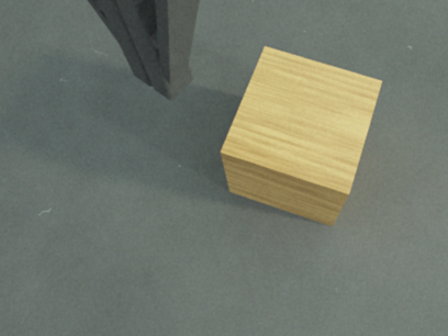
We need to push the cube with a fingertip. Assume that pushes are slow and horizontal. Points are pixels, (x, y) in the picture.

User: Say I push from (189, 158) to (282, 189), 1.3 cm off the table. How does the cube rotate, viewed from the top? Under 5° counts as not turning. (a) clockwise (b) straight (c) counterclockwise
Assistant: c
